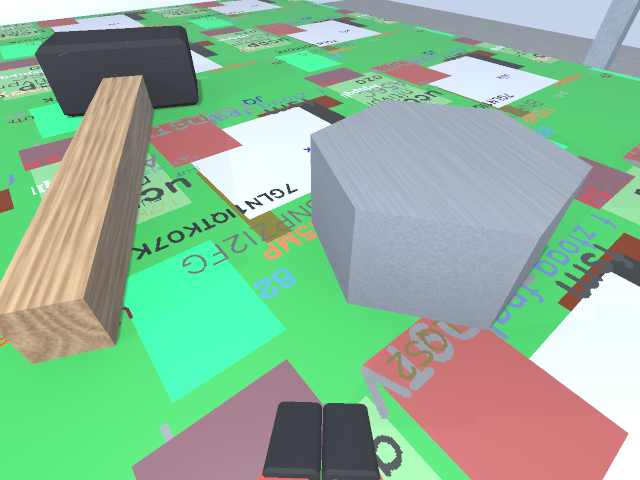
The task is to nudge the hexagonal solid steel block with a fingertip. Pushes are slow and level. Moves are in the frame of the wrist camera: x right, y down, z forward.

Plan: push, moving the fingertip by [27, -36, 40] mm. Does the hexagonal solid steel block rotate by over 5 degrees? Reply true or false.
false

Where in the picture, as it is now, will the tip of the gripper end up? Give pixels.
[406, 256]
